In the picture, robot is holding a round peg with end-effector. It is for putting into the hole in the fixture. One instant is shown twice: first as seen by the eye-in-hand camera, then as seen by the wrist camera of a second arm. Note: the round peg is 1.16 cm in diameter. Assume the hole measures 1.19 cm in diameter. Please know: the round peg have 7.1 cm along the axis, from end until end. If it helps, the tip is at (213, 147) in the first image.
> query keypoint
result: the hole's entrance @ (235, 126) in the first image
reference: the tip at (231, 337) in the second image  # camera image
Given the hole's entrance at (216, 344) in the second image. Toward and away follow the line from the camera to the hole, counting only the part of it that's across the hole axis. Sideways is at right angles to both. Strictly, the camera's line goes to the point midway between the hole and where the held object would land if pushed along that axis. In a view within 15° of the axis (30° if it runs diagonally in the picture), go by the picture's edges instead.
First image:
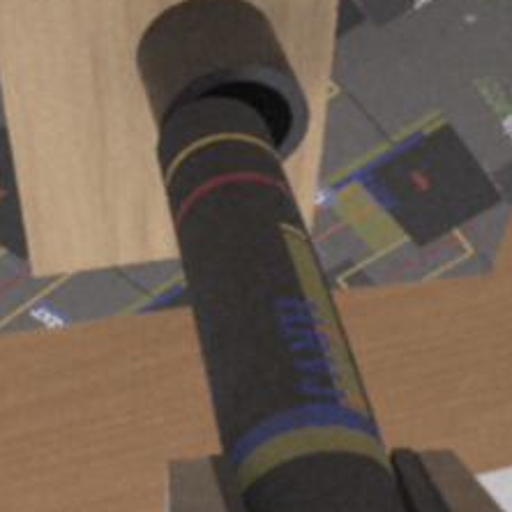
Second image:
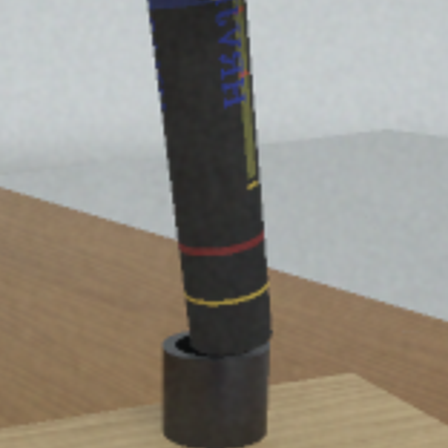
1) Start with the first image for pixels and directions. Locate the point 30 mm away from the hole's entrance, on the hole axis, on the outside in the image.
(315, 354)

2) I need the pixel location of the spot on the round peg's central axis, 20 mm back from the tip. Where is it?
(250, 266)

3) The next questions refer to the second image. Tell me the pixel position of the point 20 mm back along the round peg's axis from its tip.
(216, 194)

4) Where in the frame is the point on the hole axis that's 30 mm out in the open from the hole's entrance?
(219, 117)

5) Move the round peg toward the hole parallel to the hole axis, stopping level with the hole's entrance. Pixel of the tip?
(231, 348)

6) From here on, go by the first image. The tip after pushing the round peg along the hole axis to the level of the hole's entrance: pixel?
(210, 137)

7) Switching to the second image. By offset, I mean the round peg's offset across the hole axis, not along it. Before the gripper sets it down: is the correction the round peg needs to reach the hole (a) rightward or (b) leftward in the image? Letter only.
b

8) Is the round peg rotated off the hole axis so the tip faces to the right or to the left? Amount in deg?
7° right

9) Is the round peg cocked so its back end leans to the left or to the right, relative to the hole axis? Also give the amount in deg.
7° left

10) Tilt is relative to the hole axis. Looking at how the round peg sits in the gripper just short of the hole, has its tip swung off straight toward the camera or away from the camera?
Its tip has swung 7° away from the camera.

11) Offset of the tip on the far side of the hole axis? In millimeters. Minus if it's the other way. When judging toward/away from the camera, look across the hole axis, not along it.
-2
